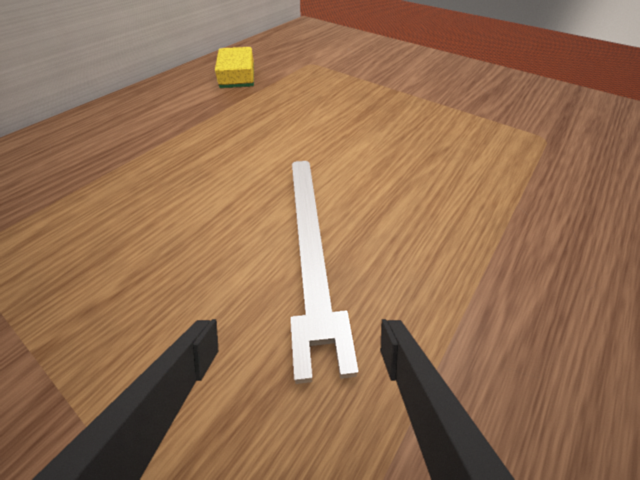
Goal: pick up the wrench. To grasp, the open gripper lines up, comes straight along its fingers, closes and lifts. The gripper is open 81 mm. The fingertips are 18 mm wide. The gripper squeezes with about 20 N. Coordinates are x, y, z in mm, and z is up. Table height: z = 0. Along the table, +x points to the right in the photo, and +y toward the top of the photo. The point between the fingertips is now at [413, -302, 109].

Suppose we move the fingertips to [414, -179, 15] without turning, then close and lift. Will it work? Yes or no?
Yes

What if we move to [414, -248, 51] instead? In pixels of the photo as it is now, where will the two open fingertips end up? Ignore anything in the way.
[253, 296] and [360, 296]
